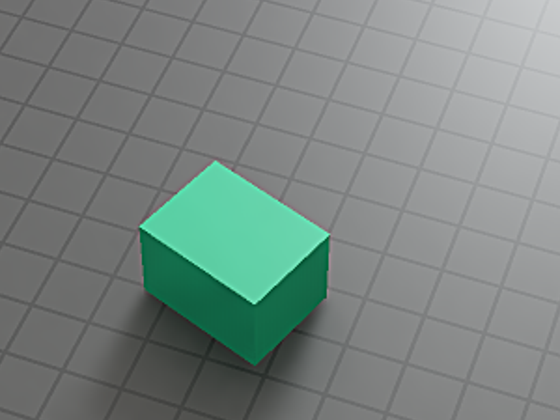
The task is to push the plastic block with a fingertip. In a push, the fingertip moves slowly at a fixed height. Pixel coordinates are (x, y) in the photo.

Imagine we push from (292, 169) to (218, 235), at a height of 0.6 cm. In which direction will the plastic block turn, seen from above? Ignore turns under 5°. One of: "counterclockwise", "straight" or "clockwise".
counterclockwise
